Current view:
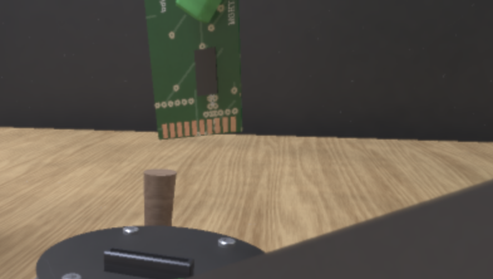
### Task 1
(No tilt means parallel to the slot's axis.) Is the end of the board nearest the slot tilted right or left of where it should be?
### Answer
right
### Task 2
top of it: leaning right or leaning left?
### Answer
left
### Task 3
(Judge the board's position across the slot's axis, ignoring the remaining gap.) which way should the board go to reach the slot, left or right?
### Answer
left
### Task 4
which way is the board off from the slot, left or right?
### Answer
right
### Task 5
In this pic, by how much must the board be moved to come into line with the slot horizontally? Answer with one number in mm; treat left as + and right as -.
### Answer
+12.0 mm
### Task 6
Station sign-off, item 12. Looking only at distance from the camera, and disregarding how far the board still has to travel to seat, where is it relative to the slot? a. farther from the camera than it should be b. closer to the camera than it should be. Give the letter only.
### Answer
a
